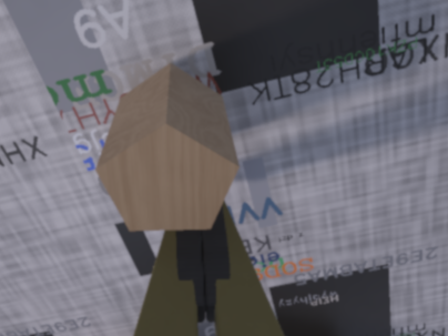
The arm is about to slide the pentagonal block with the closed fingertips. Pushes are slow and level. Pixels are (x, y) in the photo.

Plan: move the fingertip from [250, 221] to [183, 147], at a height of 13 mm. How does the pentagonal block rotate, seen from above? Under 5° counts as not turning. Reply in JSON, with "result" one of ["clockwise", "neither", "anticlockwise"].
{"result": "neither"}
